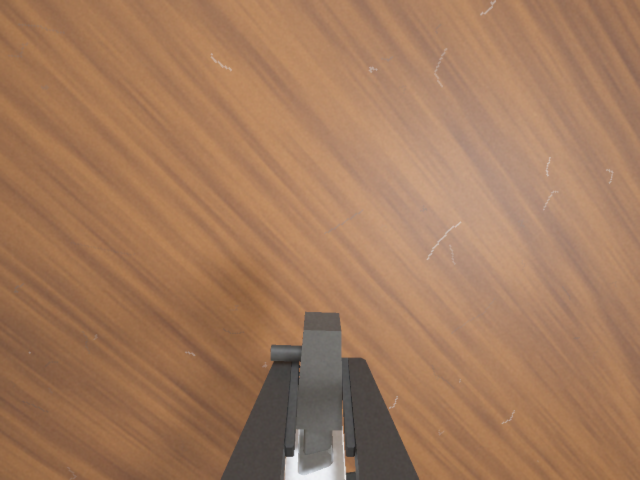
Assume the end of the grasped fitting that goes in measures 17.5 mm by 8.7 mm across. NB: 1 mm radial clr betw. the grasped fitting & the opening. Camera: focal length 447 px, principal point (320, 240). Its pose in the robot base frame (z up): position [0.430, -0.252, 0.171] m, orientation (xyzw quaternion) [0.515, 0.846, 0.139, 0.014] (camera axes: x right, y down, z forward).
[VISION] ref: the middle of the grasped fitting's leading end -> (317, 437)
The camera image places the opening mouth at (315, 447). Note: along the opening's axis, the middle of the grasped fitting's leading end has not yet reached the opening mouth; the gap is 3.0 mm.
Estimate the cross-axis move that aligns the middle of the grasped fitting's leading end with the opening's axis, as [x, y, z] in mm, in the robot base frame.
[0.6, -0.7, 1.2]
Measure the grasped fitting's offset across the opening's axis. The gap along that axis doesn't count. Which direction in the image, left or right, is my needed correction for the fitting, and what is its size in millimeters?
Left, 0.7 mm
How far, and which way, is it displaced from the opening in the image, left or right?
0.7 mm right
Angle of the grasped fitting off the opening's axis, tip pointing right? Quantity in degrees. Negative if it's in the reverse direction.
-2
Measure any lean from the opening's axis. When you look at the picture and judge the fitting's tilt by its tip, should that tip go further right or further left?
The tip should go further right.
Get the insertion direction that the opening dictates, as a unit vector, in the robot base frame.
[0.87, 0.48, -0.14]
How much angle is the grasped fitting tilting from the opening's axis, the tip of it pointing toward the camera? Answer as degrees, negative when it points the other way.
11
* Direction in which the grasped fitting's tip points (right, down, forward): [-0.04, 0.98, 0.20]
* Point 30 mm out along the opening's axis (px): (314, 371)
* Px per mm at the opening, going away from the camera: 2.5
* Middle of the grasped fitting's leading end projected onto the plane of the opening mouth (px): (317, 444)
